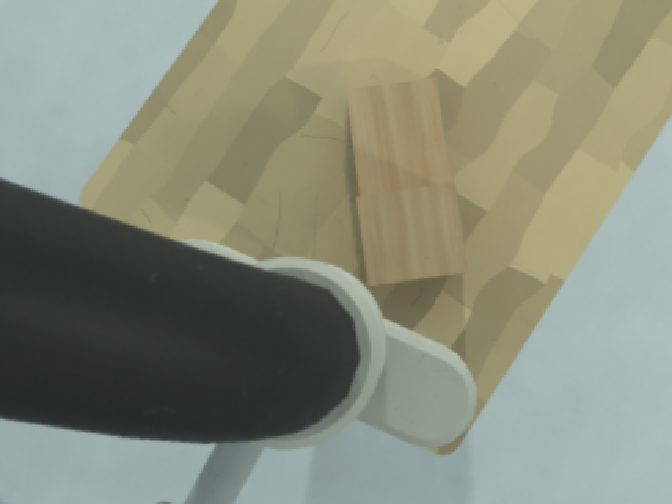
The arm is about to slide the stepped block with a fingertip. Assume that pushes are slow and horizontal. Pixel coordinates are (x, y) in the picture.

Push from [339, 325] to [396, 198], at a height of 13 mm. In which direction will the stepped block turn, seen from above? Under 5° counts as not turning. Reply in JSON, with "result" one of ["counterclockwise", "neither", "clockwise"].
{"result": "neither"}
